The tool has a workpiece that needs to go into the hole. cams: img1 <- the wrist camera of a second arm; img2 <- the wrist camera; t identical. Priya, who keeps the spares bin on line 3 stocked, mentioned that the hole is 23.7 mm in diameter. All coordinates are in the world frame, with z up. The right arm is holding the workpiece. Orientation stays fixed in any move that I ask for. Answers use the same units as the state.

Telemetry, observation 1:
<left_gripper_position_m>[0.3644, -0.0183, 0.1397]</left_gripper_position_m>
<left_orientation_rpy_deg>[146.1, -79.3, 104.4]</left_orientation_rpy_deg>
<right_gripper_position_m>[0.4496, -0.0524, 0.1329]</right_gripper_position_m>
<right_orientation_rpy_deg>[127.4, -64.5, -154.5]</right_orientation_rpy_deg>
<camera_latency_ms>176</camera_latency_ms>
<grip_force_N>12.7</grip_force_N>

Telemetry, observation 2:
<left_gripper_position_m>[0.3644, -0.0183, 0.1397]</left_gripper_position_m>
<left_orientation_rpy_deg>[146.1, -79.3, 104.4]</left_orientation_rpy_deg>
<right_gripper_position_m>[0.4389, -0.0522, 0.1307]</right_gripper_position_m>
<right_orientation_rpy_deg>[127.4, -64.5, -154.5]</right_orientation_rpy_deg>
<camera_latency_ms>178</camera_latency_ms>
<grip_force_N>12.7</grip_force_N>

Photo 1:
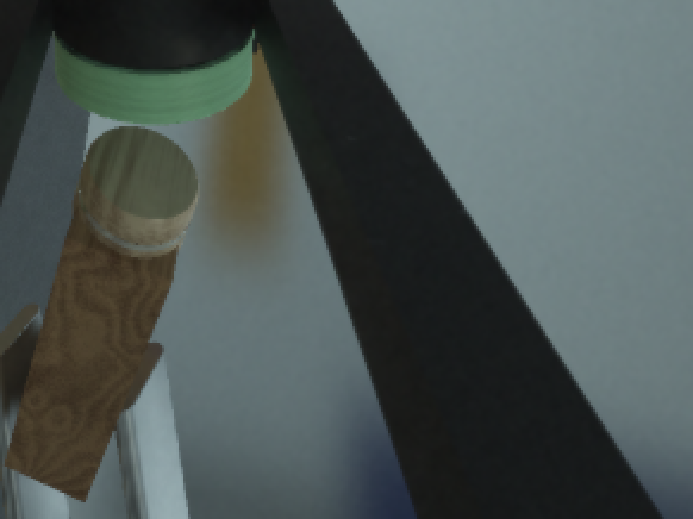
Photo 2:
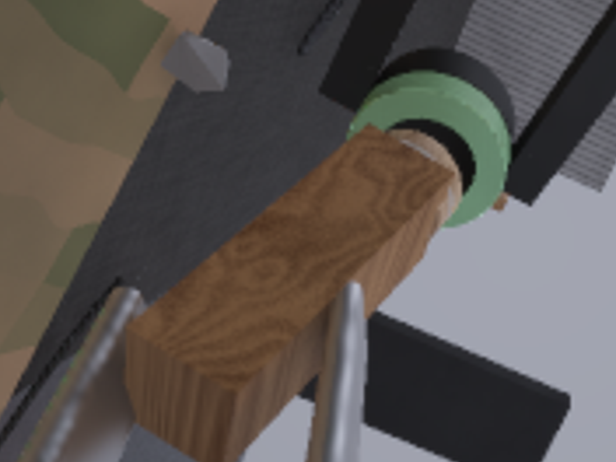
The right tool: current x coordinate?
0.4389 m
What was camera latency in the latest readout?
178 ms
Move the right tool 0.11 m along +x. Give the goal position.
[0.5489, -0.0522, 0.1307]
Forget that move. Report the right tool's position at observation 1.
[0.4496, -0.0524, 0.1329]
